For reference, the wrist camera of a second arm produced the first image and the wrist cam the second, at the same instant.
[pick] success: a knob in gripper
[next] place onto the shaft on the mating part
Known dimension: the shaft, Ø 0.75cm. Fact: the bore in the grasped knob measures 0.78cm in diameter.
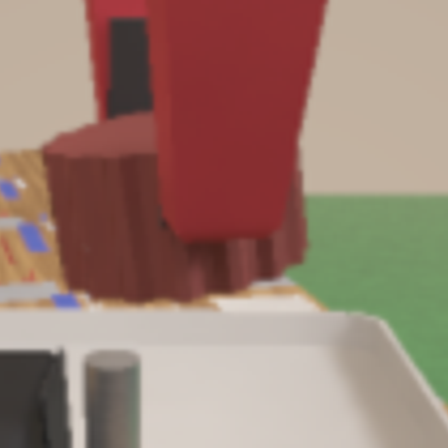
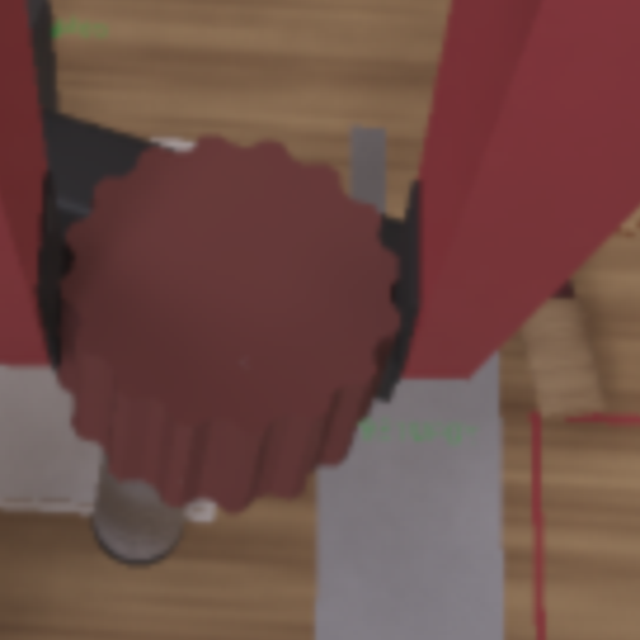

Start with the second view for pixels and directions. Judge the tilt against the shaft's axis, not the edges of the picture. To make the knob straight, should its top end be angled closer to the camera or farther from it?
It should be angled closer to the camera.

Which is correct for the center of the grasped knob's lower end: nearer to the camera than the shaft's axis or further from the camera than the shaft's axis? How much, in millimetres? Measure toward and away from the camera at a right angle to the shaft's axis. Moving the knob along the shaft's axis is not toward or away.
nearer, 9.5 mm

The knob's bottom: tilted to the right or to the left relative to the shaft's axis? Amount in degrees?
right, 2 deg

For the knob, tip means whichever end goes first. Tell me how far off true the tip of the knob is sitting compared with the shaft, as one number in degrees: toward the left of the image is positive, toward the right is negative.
-2°

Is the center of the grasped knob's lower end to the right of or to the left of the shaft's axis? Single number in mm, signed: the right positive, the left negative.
+4.8
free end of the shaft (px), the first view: (112, 358)
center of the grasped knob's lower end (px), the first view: (185, 261)
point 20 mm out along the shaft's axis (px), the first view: (112, 205)
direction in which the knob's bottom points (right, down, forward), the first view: [0.11, 0.89, 0.45]
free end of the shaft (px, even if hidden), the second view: (180, 311)
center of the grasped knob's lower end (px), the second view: (215, 367)
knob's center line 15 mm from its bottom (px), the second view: (228, 292)
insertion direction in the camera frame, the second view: [0.00, 0.34, 0.94]
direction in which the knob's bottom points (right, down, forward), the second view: [0.00, 0.48, 0.88]
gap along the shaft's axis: 11.6 mm
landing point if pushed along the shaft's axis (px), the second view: (205, 402)
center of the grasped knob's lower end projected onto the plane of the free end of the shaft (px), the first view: (183, 345)
